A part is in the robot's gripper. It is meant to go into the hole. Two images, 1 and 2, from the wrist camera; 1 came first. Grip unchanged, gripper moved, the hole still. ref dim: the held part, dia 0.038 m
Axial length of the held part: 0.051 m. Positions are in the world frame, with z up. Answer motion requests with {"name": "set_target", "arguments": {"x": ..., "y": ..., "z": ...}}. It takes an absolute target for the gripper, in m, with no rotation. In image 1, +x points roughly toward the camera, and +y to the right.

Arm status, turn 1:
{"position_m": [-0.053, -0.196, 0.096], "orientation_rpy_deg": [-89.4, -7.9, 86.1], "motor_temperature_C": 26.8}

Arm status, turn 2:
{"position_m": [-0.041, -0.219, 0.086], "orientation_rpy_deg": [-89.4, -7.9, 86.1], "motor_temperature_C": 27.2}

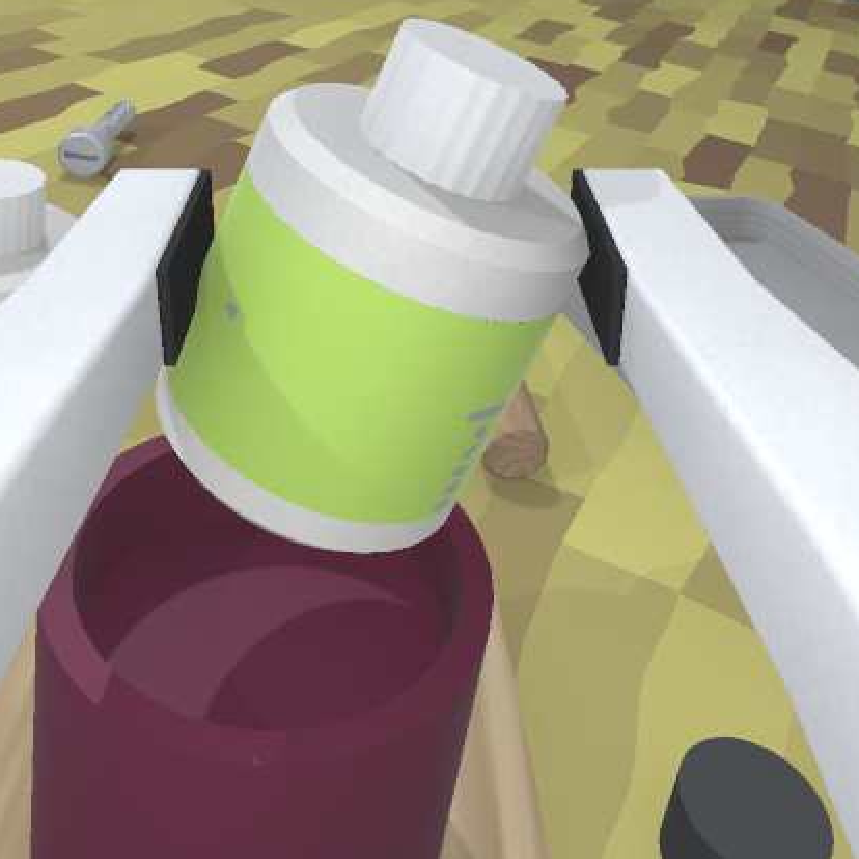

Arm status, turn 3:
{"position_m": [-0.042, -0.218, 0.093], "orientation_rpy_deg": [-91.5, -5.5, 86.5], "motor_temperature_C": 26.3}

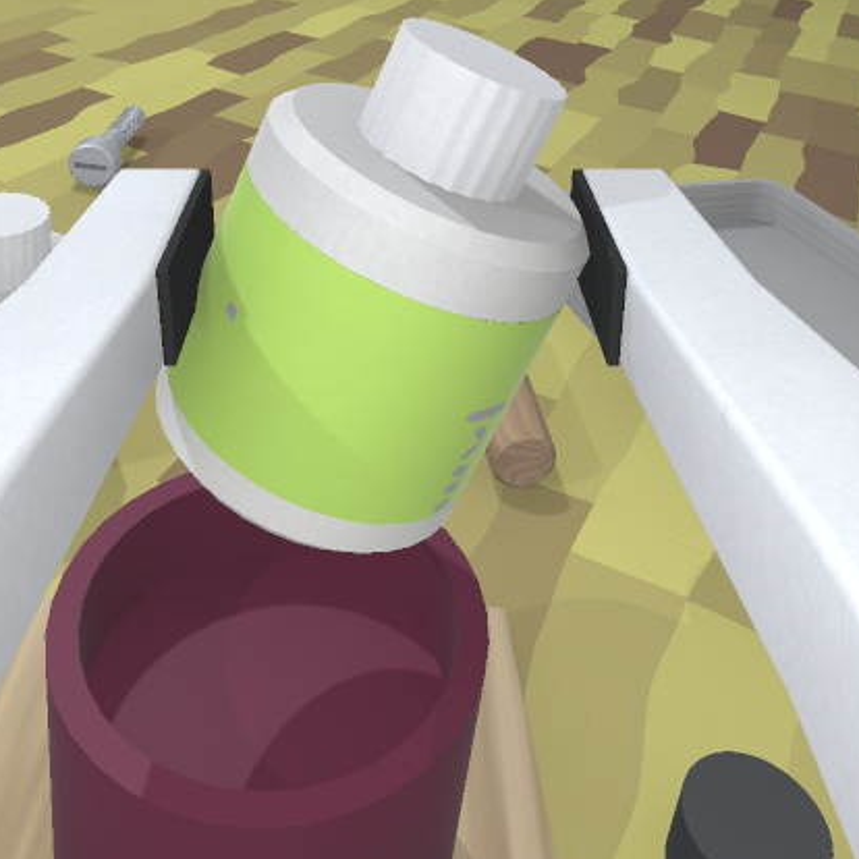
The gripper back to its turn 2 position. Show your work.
Now at [-0.042, -0.218, 0.093]
Move by [0.001, -0.001, -0.007]
x: -0.042 + 0.001 = -0.041
y: -0.218 - 0.001 = -0.219
z: 0.093 - 0.007 = 0.086
Answer: {"name": "set_target", "arguments": {"x": -0.041, "y": -0.219, "z": 0.086}}
